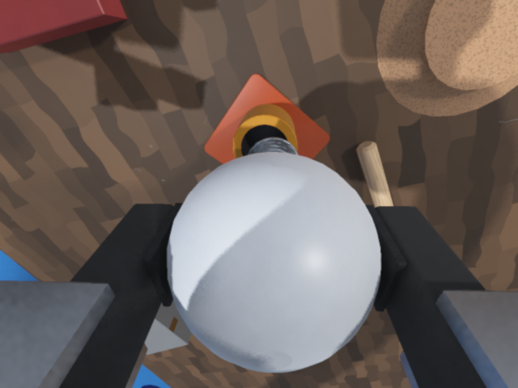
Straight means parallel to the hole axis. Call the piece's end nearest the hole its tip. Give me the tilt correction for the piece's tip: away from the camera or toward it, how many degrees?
Away from the camera, 2°

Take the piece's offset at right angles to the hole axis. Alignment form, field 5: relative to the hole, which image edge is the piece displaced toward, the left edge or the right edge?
Right edge

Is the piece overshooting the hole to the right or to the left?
right
